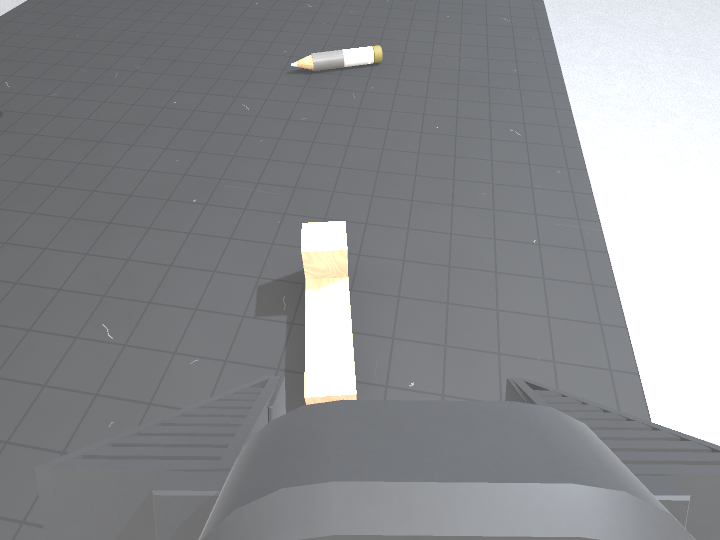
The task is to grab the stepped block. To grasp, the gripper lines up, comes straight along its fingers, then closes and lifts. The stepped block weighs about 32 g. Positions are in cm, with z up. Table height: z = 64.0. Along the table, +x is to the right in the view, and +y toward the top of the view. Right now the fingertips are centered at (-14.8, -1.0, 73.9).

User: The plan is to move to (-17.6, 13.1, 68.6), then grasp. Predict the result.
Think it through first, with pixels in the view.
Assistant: Open fingertips: (275, 204) and (383, 204)
Their height above the table: 4.6 cm
Way in: clear.
Between the pads: nothing. They close 0.2 cm to the side of it.
Answer: The fingers miss it, and close on air.

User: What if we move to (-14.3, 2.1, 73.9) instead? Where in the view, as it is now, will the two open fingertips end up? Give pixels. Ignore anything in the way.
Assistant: (308, 308) and (497, 310)

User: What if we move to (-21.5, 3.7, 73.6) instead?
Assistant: (114, 275) and (289, 277)
